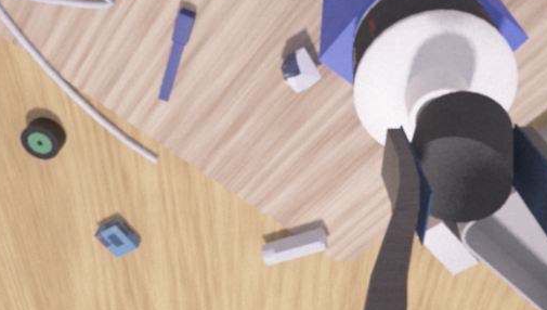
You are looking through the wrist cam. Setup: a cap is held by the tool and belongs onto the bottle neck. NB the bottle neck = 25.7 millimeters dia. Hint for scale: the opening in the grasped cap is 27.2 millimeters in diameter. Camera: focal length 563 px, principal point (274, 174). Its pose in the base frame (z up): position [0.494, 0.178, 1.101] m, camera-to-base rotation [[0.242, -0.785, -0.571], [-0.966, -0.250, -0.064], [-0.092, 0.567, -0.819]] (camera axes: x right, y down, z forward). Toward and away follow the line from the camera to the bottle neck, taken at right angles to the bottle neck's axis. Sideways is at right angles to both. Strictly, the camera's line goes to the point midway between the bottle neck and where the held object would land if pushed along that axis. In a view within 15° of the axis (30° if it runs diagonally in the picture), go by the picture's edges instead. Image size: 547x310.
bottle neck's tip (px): (442, 119)
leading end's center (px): (462, 132)
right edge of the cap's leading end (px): (512, 121)
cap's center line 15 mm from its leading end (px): (459, 157)
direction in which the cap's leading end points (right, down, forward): [0.33, -0.57, 0.75]
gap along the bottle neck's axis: 29.6 mm
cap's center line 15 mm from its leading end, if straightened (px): (471, 156)
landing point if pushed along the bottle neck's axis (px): (448, 91)

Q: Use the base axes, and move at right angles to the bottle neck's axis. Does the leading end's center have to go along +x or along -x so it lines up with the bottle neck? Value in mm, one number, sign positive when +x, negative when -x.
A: -11.2

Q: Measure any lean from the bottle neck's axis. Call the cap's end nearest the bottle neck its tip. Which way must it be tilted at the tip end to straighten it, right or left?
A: left

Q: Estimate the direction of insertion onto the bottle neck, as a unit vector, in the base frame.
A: [0.00, 0.00, -1.00]

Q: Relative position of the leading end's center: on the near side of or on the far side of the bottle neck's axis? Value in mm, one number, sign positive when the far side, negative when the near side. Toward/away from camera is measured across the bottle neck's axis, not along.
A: -10.4

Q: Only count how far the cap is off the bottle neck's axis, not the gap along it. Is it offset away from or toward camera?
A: Toward

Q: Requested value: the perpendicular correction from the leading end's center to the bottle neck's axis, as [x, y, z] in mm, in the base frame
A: [-11.2, -2.8, 0.0]

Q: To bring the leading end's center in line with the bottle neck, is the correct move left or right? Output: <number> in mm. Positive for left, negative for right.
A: 5.0

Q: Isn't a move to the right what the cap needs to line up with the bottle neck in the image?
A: No

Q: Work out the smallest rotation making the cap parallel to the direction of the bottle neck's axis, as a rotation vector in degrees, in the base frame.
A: [13, 6, 0]
